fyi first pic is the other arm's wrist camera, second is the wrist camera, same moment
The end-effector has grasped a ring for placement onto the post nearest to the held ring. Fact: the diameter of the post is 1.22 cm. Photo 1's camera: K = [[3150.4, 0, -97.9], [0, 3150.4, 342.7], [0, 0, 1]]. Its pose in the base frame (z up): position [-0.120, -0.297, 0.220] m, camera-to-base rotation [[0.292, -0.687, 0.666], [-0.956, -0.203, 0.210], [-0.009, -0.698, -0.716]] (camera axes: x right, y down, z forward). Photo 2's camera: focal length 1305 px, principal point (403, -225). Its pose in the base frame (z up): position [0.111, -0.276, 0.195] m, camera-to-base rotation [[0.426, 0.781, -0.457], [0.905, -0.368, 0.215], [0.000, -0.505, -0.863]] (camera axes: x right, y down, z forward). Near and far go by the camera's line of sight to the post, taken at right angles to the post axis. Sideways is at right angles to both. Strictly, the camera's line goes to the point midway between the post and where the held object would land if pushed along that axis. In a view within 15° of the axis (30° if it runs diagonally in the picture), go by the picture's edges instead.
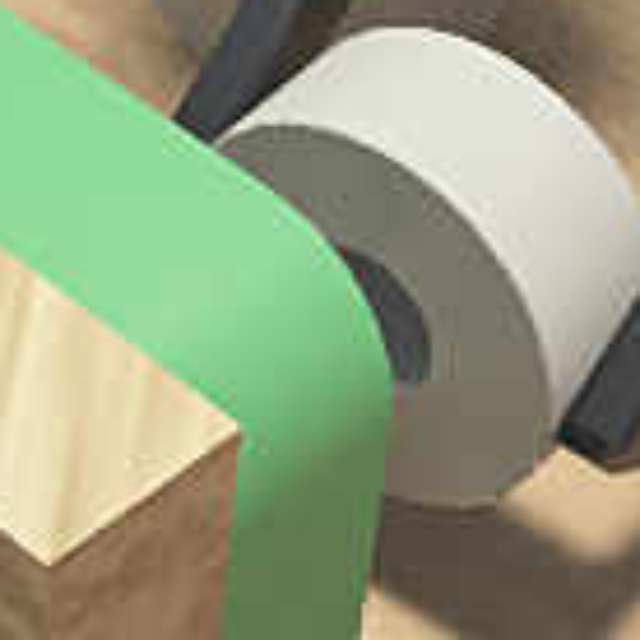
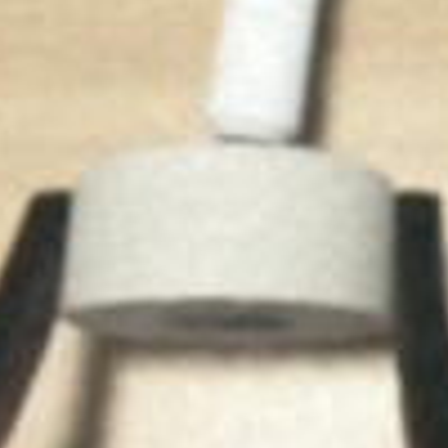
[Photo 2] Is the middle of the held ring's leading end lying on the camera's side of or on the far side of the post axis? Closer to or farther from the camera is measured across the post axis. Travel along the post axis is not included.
camera's side
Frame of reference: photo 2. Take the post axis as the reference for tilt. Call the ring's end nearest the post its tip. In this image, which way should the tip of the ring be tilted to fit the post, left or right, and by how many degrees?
Right, 5.7 degrees
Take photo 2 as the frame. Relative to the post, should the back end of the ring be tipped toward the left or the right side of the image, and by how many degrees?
Toward the left side, 5.7 degrees
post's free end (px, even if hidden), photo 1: (306, 391)
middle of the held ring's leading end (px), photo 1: (359, 319)
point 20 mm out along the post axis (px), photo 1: (463, 278)
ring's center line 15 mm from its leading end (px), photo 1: (462, 227)
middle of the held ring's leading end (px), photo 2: (237, 183)
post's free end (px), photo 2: (248, 143)
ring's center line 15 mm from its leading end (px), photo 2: (229, 315)
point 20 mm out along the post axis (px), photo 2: (221, 311)
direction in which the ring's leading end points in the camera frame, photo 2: [0.00, -0.86, 0.50]
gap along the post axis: 6 mm
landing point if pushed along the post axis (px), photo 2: (245, 134)
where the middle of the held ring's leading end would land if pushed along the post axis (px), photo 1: (310, 354)
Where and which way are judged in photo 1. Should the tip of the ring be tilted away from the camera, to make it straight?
Yes
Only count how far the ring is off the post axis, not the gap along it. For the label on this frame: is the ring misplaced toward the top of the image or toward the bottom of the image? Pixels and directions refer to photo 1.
Top
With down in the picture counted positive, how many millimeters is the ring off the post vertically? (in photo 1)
-2 mm
